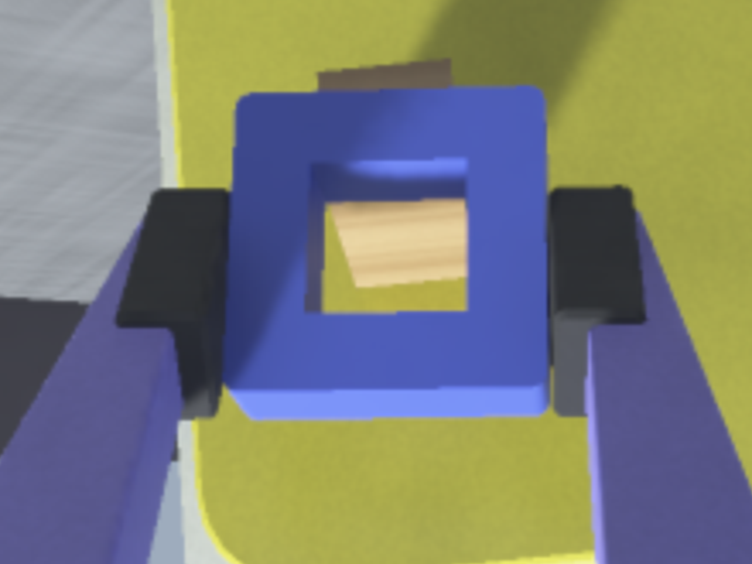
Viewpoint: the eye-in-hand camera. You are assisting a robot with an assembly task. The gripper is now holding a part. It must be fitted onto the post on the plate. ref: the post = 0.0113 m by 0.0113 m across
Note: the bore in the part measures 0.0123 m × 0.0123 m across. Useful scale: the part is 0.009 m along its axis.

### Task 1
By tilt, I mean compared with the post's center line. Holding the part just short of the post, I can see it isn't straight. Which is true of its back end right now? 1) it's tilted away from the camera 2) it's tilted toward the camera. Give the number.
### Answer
1

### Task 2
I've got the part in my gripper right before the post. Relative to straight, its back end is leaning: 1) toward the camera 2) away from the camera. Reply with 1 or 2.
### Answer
2

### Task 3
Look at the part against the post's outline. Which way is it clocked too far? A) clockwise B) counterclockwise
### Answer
A

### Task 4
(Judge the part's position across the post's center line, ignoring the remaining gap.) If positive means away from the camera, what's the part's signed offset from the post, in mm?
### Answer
-13 mm
